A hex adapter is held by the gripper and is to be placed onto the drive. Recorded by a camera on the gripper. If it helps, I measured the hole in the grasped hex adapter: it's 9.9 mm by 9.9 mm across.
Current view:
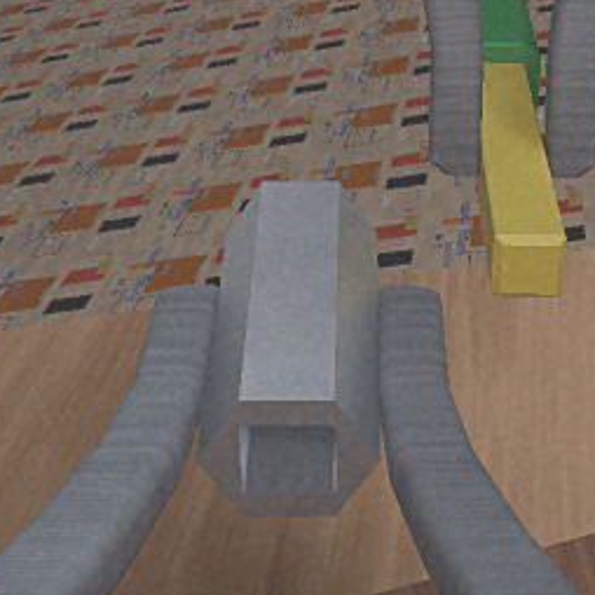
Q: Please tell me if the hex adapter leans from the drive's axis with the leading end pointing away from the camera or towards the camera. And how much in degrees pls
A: 6.6 degrees towards
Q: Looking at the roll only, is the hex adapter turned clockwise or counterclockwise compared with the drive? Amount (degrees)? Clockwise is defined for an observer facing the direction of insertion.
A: 1.2 degrees counterclockwise
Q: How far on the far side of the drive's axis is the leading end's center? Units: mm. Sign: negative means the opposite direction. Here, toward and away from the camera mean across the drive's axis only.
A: -9
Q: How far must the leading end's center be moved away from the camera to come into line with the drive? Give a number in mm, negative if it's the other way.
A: +9
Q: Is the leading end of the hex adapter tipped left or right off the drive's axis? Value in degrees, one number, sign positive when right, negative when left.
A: -0.1
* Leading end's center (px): (302, 233)
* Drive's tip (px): (529, 270)
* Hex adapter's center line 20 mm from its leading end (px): (295, 350)
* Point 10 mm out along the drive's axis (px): (538, 318)
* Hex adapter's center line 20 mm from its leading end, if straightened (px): (293, 334)
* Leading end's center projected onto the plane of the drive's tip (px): (302, 225)
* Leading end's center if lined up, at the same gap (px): (530, 278)
